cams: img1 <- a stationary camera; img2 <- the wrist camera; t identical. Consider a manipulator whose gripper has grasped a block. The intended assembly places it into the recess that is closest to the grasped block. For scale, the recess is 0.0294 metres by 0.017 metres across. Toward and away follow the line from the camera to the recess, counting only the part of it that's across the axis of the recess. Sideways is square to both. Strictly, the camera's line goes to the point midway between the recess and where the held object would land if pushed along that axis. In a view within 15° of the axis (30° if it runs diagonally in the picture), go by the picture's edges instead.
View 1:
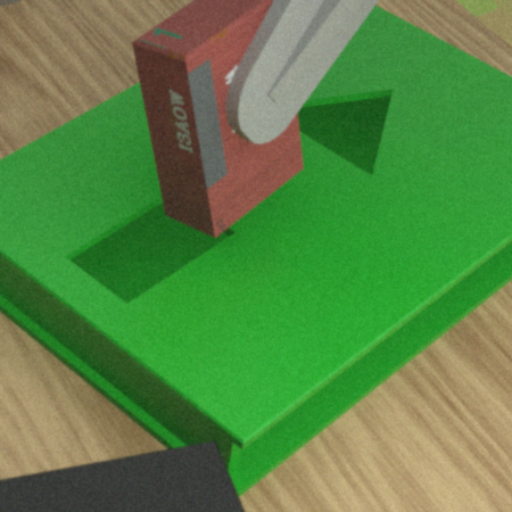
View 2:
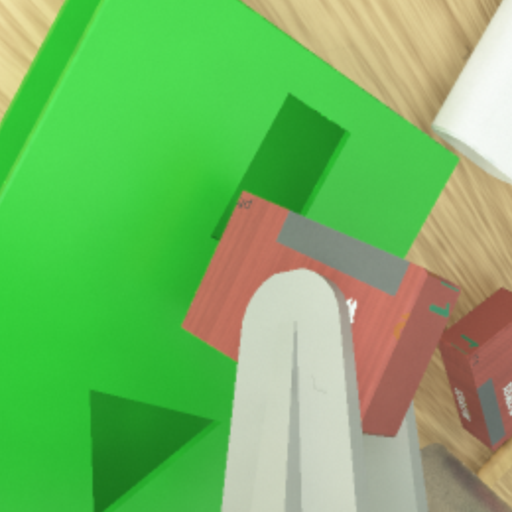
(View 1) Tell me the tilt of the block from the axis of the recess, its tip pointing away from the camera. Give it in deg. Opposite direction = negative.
-3

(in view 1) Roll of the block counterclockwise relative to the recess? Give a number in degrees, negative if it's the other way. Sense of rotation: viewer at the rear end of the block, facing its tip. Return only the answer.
1

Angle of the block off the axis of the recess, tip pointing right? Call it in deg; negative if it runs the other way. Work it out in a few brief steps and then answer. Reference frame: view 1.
Tip at (235,194)
30 mm back along its center line: (214,60)
If it were straight, that would be at (253,65)
The difference has a component of 38.9 px left
At about 5.67 px/mm, that's 38.9 / 5.67 = 6.9 mm
Its rear end leans asin(6.9 / 30) = 13° that way, so its tip points right
Answer: 13

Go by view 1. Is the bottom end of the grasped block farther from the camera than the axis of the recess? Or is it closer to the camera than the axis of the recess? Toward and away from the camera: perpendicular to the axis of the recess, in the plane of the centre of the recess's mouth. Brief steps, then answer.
View 1: tip at (235,194), recess at (150,244)
View 2: tip at (233,266), recess at (283,183)
Let g be the gap along the axis, d the offset away from view 1's camera, and s the offset to the right in view 1
s ≈ 14.9 mm
In view 1 it looks 10.9 mm out along the axis: 0.74 g + 0.68 d - 0.03 s = 10.9
In view 2 it looks 17.0 mm across the axis (down is positive): 0.76 d + 0.64 s = 17.0
Solving: g = 6.3 mm, d = 9.8 mm
Answer: Farther
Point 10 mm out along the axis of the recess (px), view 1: (154,204)
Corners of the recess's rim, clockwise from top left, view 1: (64,256), (172,189), (235,232), (127,303)
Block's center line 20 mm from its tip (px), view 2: (316,308)
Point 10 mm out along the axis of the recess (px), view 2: (312,199)
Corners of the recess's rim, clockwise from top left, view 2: (288,92), (351,133), (277,266), (210,236)
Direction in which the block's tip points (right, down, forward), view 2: [-0.73, -0.32, 0.60]
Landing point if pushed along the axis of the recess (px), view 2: (217,252)
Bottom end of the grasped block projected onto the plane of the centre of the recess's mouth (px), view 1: (231,219)
